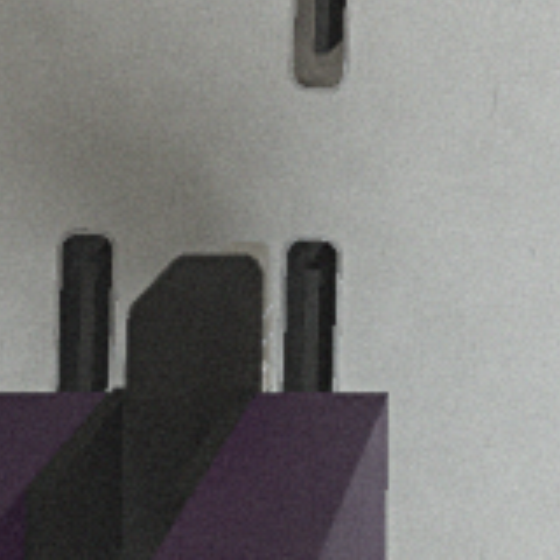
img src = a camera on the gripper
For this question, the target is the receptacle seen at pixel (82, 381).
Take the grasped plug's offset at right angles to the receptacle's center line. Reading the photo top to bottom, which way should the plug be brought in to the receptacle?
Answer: Toward the bottom
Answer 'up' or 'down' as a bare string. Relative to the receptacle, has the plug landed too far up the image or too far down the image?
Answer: up
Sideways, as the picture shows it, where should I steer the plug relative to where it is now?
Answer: Further left
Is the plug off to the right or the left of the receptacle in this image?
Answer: The right
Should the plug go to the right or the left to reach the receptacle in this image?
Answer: The left
